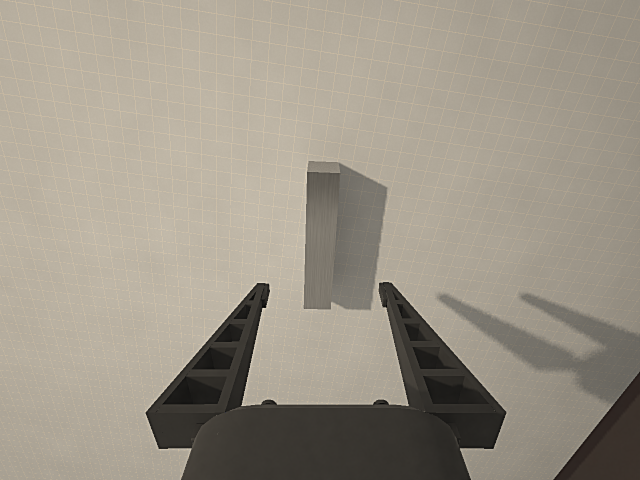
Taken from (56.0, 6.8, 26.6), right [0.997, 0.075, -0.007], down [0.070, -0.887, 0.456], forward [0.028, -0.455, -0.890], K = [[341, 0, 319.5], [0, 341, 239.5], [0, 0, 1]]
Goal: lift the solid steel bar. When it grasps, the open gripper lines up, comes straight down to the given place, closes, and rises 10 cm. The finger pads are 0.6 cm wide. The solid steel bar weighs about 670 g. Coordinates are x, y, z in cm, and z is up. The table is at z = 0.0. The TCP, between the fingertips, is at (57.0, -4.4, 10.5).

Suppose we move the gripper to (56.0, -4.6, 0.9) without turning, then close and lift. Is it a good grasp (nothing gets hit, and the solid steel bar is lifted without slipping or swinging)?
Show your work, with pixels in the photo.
Open fingertips: (274, 220) and (350, 220)
Their height above the table: 0.9 cm
Way in: clear.
The fingers overlap it by 2.1 cm from their tips.
Width at the pads: 2.3 cm
Once gripped, the pads press on it head-on.
Weight: about 670 g
Center of mass: (320, 239), 1.4 cm horizontally from the middle of where it's gripped
The pads can hold that.
Answer: Yes.
